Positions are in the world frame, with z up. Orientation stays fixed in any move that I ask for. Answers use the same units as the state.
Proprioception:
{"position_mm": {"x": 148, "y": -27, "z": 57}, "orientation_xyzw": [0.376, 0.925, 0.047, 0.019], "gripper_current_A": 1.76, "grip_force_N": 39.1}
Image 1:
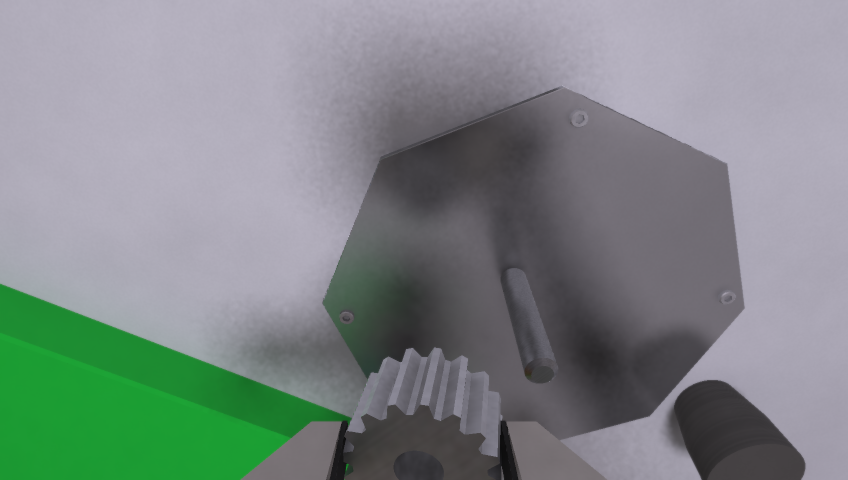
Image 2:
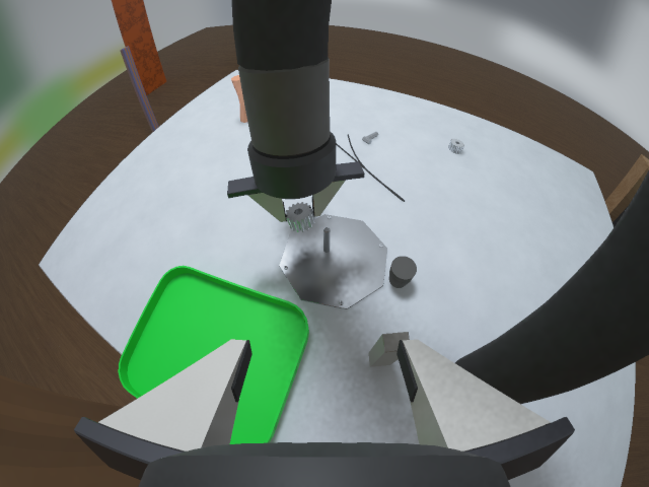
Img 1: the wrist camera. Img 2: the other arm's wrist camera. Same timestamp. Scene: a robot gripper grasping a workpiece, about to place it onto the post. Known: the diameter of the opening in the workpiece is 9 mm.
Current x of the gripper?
148
